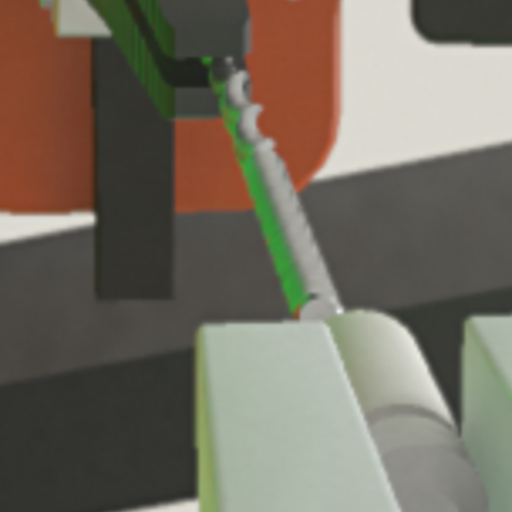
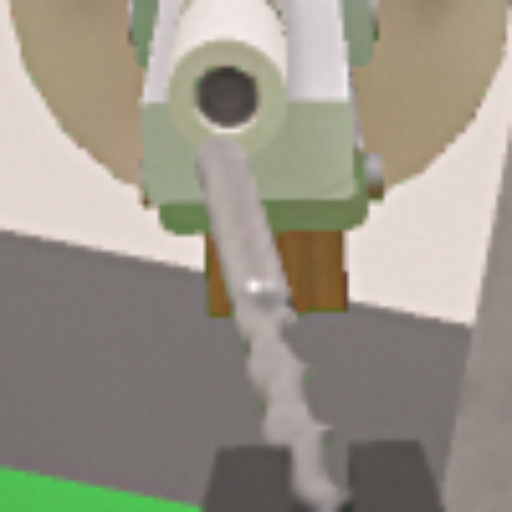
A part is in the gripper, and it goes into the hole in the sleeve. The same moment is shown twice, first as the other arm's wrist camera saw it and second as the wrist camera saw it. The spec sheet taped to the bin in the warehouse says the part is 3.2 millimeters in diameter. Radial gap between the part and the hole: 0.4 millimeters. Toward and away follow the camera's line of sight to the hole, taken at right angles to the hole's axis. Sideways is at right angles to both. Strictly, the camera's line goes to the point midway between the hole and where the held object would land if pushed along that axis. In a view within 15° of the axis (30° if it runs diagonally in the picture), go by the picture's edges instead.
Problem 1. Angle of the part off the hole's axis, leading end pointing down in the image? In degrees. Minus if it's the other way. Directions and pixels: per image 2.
-2
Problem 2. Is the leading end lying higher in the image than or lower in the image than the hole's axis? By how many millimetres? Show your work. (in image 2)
Leading end at (220, 159), hole at (227, 98)
Gap along the axis ≈ 11.3 mm
Pushed straight in, it lands at (223, 113)
Its miss has a component of 15.0 px down in the image
Scale that way ≈ 15.15 px/mm
Offset = 15.0 / 15.15 = 1.0 mm
So: Lower, 1.0 mm
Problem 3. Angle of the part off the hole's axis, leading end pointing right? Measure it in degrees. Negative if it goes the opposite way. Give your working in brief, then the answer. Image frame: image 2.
Leading end at (220, 159)
50 mm back along its center line: (313, 486)
If it were straight, that would be at (201, 461)
The difference has a component of 110.0 px right
At about 22.56 px/mm, that's 110.0 / 22.56 = 4.9 mm
Its rear end leans asin(4.9 / 50) = 6° that way, so its leading end points left
So: -6
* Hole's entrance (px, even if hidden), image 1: (357, 370)
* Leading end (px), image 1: (318, 316)
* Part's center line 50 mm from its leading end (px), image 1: (226, 71)
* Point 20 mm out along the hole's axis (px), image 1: (316, 271)
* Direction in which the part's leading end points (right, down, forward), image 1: [0.09, 0.34, -0.94]
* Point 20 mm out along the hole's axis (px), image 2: (222, 182)
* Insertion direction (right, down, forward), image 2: [-0.11, -0.44, 0.89]
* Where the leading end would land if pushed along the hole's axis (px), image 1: (341, 375)
